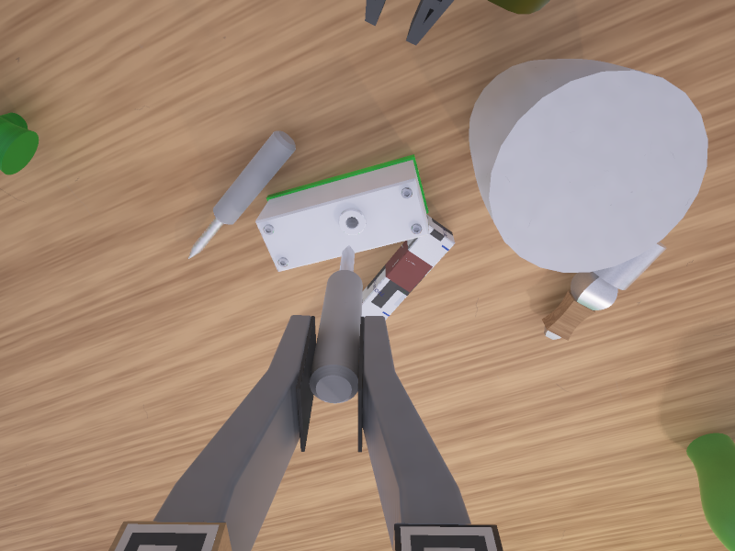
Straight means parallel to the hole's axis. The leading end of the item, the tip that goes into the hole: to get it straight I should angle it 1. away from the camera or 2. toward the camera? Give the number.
2
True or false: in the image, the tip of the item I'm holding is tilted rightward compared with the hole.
False
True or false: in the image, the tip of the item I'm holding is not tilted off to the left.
False
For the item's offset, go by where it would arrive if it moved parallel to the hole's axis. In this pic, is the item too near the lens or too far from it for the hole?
Too far
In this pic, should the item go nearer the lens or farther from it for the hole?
Nearer
